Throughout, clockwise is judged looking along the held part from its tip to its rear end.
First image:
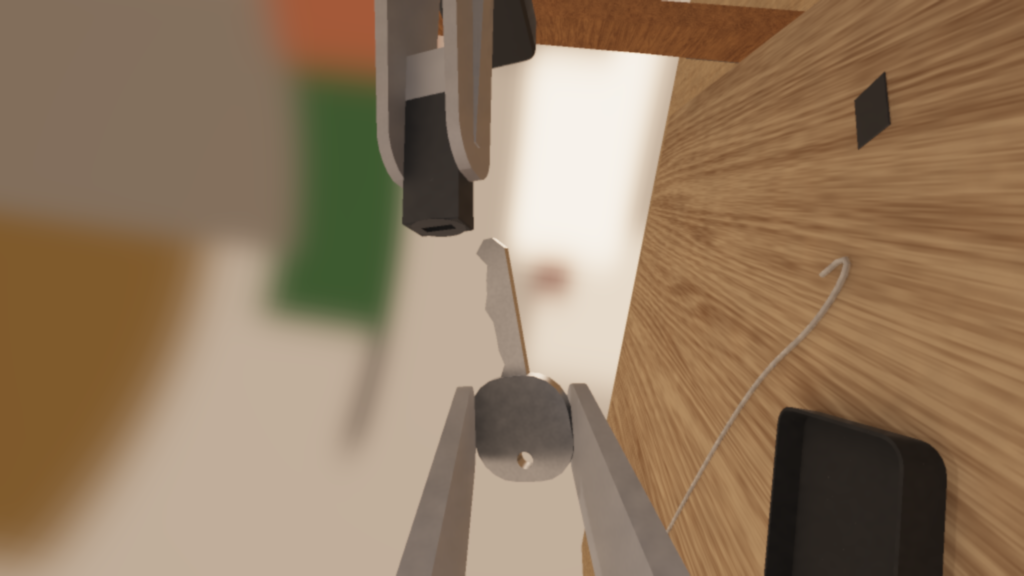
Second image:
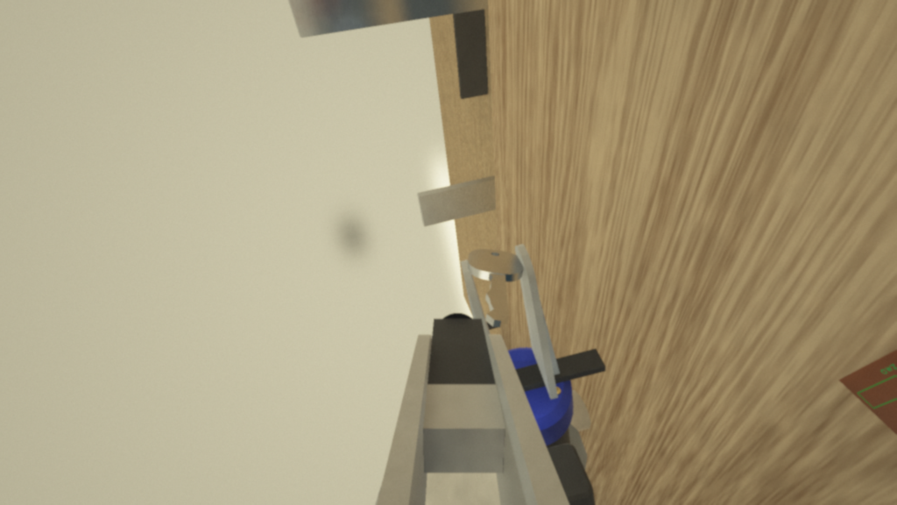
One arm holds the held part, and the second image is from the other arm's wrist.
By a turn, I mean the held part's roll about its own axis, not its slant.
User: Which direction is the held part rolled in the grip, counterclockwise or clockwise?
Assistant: clockwise
